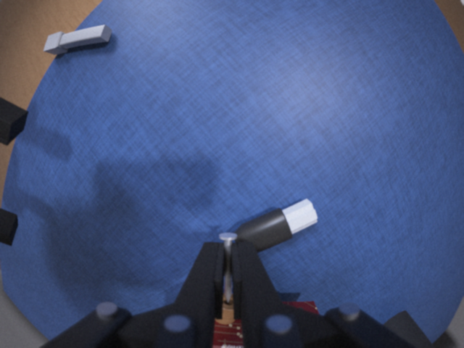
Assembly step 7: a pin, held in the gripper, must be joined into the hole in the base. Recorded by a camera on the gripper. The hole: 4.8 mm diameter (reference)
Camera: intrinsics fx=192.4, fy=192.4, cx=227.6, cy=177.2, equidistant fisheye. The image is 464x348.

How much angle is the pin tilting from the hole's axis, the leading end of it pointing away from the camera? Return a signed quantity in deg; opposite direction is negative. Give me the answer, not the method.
-11
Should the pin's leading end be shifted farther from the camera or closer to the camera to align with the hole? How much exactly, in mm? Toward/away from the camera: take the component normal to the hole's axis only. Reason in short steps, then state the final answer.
Leading end at [228, 301], hole at [228, 300]
Gap along the axis ≈ 0.2 mm
Pushed straight in, it lands at [228, 302]
Its miss has a component of 1.4 px closer to the camera
Scale that way ≈ 1.42 px/mm
Offset = 1.4 / 1.42 = 1.0 mm
So: Farther, 1.0 mm
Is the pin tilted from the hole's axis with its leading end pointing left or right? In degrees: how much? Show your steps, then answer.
Leading end at [228, 301]
30 mm back along its center line: [228, 248]
If it were straight, that would be at [240, 256]
The difference has a component of 14.4 px left
At about 2.32 px/mm, that's 14.4 / 2.32 = 6.2 mm
Its tail end leans asin(6.2 / 30) = 12° that way, so its leading end points right
So: Right, 12°
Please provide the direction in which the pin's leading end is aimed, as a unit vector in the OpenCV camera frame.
[0.00, 1.00, 0.00]
